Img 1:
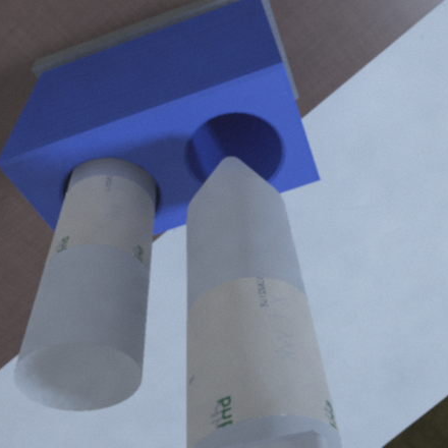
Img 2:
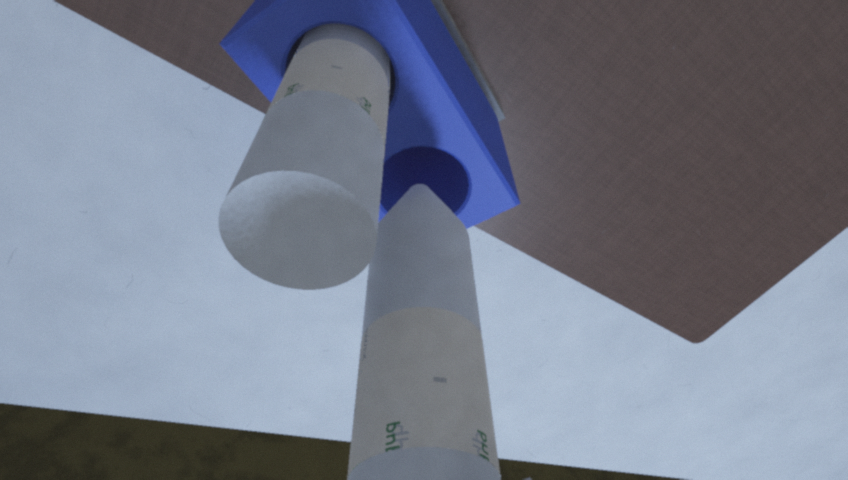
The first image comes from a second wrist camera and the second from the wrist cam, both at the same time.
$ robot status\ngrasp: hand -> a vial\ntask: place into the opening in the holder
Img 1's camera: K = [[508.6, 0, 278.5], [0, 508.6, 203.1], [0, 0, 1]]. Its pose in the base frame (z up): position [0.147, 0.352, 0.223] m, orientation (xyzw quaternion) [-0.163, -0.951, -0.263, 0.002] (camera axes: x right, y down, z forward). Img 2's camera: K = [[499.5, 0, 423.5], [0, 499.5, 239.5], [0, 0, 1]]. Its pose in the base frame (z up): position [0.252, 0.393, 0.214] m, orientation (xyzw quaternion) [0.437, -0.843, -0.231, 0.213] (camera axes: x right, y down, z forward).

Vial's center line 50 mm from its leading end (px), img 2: [421, 308]
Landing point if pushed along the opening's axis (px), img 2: [419, 185]
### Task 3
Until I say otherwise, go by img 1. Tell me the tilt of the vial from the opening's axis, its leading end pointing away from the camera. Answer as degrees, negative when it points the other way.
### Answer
0
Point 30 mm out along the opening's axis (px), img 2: [423, 248]
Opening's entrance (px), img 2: [422, 189]
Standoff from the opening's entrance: 4.4 mm
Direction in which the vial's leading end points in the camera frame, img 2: [-0.02, -0.65, 0.76]
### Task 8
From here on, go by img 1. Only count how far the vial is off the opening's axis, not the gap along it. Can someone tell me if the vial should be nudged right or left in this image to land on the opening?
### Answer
It should be nudged right.
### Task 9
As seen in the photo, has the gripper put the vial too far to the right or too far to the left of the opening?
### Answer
It has put it too far to the left.
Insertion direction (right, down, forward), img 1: [-0.14, -0.63, 0.77]
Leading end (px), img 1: [230, 165]
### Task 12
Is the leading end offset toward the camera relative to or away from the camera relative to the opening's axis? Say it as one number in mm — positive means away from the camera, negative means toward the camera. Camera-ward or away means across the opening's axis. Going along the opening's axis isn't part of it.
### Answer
+0.3
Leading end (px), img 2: [419, 192]
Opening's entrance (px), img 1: [235, 156]
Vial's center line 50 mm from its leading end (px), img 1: [244, 280]
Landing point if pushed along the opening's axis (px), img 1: [230, 158]
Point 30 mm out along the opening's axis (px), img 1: [243, 215]
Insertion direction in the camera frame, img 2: [-0.02, -0.65, 0.76]
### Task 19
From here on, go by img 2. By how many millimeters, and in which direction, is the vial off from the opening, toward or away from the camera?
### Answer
1.7 mm toward the camera
